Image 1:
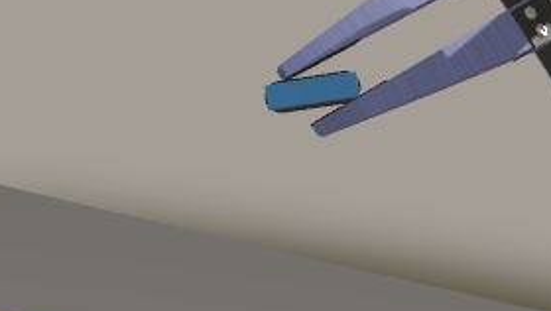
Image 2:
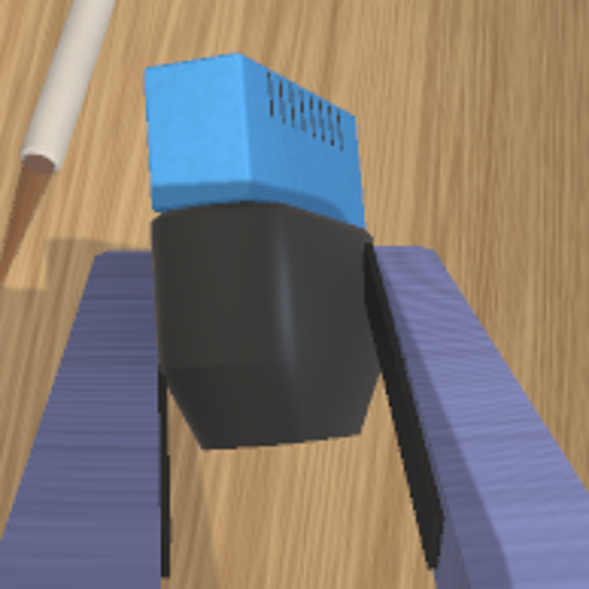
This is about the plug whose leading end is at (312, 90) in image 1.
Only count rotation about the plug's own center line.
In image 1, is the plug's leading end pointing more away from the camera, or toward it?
toward
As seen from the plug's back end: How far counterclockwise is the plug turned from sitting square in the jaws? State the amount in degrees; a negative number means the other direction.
+24
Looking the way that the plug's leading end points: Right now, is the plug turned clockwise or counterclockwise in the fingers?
counterclockwise
